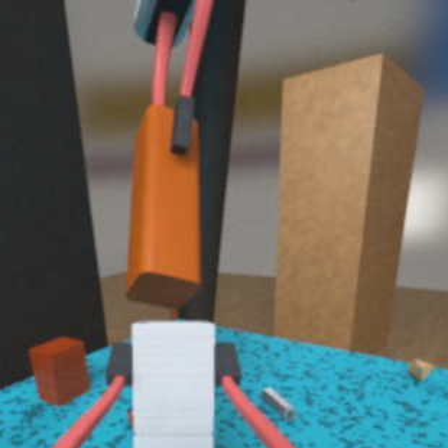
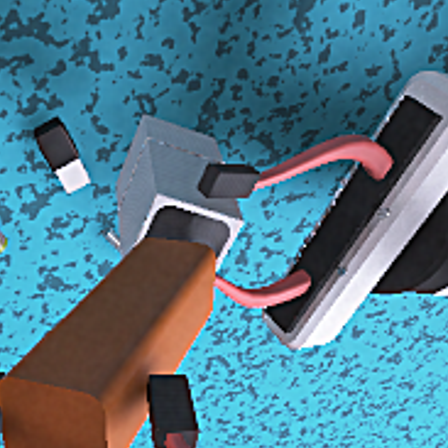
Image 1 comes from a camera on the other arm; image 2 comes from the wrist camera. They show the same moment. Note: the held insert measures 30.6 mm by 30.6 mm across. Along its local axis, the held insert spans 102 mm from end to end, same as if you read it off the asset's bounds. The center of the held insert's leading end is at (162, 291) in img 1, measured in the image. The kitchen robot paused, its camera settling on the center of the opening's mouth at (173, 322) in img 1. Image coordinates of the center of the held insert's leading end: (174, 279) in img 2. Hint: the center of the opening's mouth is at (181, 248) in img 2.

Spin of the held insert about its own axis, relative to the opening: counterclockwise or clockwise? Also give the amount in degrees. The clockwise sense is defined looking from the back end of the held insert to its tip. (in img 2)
counterclockwise, 23 degrees
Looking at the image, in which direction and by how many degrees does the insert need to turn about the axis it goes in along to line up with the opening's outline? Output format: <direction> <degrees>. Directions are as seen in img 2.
clockwise 23
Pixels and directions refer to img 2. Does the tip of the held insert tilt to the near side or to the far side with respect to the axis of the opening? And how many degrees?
far side, 15 degrees
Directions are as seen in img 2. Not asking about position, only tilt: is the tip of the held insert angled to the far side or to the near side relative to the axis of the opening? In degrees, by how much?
far side, 15 degrees
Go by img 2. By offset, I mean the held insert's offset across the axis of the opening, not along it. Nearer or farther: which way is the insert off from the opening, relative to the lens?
Farther
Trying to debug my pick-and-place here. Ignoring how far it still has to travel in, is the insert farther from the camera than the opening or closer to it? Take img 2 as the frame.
Farther
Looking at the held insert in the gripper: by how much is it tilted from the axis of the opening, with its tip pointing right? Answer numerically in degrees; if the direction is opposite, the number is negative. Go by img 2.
21
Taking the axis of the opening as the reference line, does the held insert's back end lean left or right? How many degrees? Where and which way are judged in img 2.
left, 21 degrees
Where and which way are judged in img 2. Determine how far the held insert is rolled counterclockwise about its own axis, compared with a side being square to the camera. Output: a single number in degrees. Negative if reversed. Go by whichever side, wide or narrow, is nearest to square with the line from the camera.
33
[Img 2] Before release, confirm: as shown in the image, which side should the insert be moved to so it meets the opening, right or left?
Right
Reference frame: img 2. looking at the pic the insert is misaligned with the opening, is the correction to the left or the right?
to the right
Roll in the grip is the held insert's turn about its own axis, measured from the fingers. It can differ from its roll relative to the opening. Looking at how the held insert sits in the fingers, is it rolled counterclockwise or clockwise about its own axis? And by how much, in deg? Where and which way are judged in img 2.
counterclockwise, 4 degrees
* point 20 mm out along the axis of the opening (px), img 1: (173, 280)
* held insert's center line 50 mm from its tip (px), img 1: (164, 207)
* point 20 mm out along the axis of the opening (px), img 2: (187, 277)
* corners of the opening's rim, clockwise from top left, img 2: (160, 201), (236, 225), (200, 290), (129, 269)
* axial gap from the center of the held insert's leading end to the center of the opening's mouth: 14.7 mm
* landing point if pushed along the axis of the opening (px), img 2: (170, 258)
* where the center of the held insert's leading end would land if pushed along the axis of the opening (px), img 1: (162, 322)
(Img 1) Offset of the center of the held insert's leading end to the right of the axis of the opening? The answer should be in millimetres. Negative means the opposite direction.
-5.4
